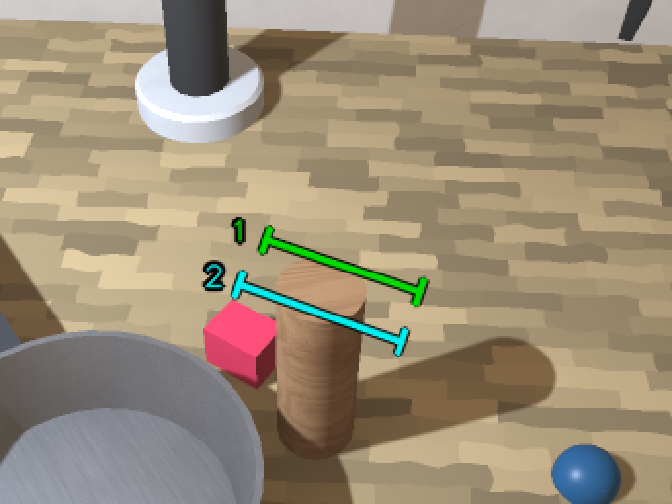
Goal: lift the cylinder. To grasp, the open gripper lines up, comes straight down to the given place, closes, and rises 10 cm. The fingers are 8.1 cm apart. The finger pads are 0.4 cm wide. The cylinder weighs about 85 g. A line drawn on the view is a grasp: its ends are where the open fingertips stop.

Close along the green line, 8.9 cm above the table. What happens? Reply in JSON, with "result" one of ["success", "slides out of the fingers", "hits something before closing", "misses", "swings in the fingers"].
{"result": "misses"}
